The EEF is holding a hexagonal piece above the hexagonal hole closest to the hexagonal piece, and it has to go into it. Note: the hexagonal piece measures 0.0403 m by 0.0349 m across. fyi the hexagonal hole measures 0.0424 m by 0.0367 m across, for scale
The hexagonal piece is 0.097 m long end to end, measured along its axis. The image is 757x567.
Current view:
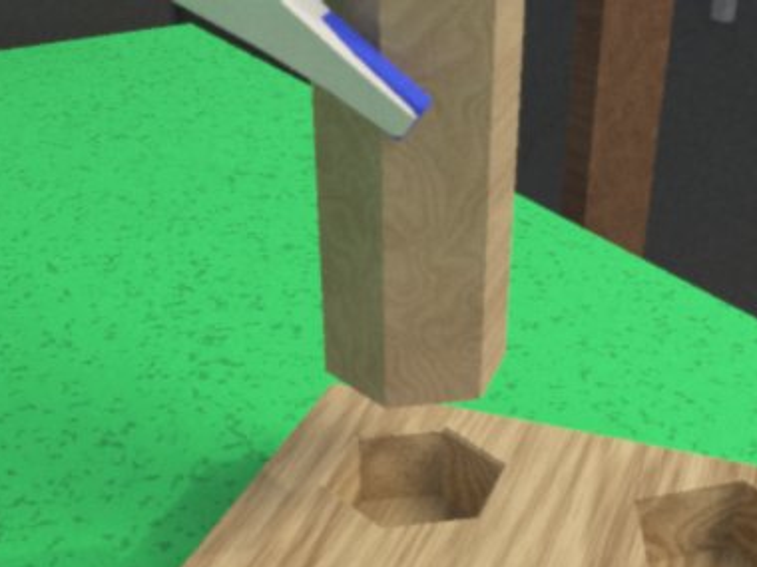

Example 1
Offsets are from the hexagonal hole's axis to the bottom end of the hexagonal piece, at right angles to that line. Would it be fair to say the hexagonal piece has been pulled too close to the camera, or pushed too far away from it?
pulled
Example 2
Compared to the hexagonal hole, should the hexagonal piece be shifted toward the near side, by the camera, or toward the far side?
Toward the far side, 1.2 mm.
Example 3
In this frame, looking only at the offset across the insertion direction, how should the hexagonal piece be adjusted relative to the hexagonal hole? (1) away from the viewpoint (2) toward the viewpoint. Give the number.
1
